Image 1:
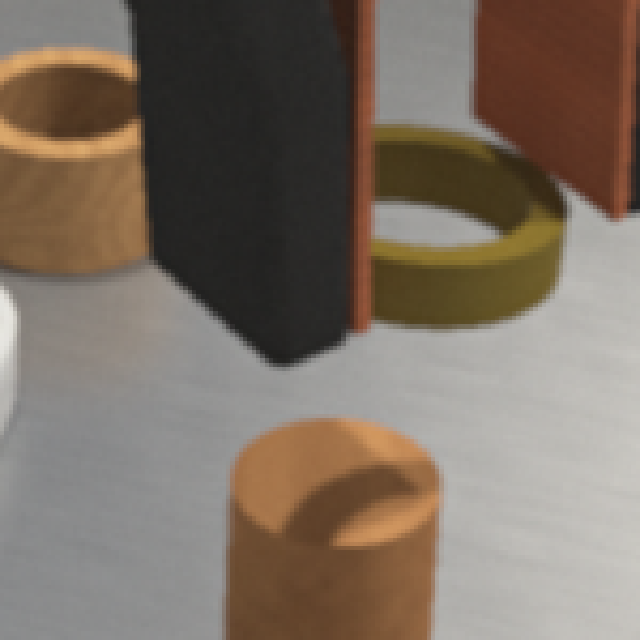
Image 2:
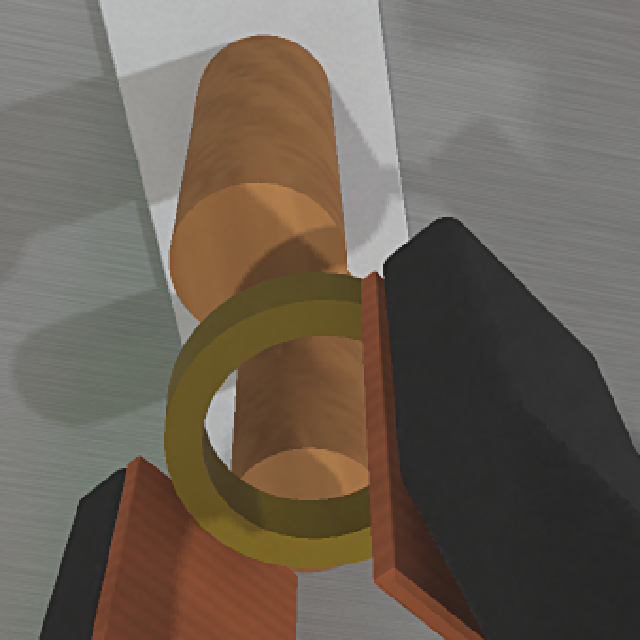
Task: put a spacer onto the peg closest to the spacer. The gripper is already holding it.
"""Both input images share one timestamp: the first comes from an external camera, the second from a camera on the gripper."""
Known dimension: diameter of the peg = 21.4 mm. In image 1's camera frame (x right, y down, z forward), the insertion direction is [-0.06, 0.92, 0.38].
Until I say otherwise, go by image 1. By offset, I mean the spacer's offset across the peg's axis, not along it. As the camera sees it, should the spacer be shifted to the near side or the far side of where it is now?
the far side
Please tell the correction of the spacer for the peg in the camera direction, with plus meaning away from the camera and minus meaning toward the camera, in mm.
+1.9 mm
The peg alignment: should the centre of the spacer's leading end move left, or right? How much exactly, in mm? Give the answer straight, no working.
5.9 mm left
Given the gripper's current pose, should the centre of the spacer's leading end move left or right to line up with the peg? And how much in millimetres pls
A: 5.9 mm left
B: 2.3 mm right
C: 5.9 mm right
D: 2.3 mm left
A
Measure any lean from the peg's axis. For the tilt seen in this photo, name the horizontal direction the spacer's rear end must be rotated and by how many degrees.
Left, 3°
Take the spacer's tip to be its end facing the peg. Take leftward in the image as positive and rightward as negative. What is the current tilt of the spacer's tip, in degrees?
3°
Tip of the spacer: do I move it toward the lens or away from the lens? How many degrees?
Away from the lens, 5°
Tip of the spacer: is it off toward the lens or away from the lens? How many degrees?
Toward the lens, 5°
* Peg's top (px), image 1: (336, 480)
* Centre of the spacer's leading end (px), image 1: (410, 256)
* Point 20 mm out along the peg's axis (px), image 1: (346, 312)
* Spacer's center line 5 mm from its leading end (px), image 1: (416, 209)
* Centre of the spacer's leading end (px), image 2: (314, 406)
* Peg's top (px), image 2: (258, 265)
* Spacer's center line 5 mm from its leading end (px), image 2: (317, 431)
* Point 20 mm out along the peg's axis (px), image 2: (255, 352)
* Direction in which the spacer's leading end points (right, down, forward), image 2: [-0.08, -0.42, 0.90]
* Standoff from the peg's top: 28.1 mm
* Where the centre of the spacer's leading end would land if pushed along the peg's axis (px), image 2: (309, 275)
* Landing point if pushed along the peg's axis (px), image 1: (394, 495)
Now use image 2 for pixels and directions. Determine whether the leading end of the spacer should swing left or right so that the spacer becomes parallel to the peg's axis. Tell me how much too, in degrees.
3° right
